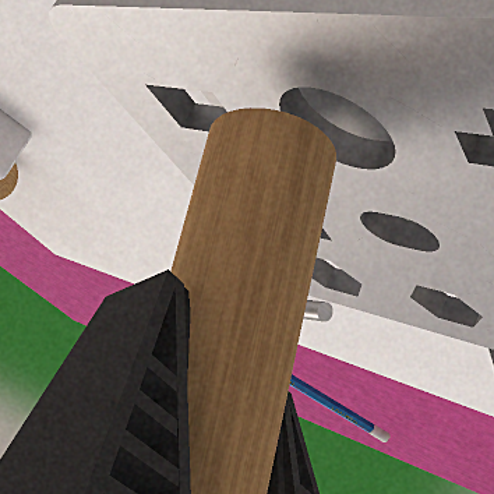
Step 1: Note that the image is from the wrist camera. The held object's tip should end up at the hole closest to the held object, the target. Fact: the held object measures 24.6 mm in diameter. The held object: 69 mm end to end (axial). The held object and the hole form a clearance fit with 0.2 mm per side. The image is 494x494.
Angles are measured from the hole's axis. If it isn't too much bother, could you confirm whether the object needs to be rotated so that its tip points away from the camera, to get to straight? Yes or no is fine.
No

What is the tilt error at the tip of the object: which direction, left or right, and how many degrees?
Left, 14°

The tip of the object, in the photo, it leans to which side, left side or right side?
left

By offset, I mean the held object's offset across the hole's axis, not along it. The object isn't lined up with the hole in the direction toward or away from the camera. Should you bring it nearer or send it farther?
Farther

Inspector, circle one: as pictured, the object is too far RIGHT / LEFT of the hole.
Left

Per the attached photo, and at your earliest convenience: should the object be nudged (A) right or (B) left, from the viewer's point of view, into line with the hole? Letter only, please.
A
